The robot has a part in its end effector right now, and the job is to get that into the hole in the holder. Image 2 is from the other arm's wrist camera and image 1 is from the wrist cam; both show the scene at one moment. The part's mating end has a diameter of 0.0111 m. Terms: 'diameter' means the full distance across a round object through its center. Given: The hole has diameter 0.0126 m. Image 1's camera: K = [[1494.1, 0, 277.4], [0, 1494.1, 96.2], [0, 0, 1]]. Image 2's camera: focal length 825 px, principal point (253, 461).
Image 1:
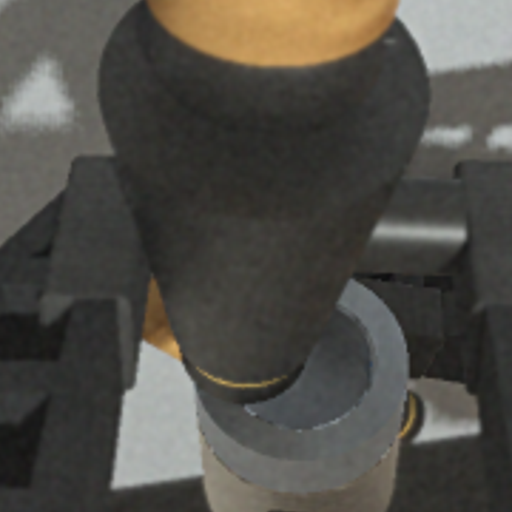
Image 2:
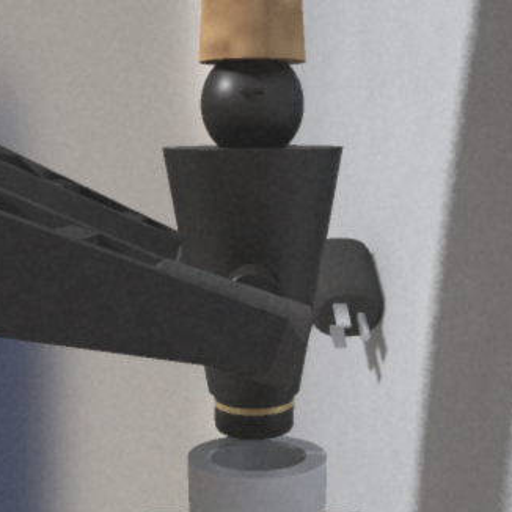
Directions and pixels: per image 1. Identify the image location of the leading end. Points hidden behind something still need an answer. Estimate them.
(243, 348)
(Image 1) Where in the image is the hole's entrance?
(300, 359)
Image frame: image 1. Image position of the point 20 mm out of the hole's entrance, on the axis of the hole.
(301, 234)
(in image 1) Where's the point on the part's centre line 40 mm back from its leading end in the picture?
(267, 49)
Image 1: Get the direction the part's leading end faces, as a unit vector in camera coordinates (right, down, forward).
[-0.06, 0.62, 0.78]
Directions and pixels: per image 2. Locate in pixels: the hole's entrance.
(257, 454)
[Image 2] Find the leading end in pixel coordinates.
(254, 426)
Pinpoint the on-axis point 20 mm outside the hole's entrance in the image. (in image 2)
(256, 306)
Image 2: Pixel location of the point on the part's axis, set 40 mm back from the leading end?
(252, 118)
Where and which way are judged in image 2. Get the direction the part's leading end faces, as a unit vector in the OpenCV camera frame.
[0.01, 0.93, 0.38]
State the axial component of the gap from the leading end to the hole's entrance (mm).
3 mm
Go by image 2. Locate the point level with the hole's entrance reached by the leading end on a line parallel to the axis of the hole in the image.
(254, 444)
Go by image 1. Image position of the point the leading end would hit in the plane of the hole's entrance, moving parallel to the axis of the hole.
(244, 362)
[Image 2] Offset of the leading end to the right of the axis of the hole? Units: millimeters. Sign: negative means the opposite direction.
0
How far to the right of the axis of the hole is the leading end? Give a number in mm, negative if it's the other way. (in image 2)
0
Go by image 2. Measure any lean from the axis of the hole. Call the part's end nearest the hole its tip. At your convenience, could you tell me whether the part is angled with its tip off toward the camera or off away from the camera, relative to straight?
Away
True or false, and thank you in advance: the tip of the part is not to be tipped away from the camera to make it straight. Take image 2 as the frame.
True
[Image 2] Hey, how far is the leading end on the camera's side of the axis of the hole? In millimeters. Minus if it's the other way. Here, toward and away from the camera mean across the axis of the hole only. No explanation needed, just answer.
-5
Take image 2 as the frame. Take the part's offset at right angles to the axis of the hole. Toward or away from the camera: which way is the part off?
Away from the camera
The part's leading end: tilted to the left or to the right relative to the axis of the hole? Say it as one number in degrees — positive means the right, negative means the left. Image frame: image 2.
0
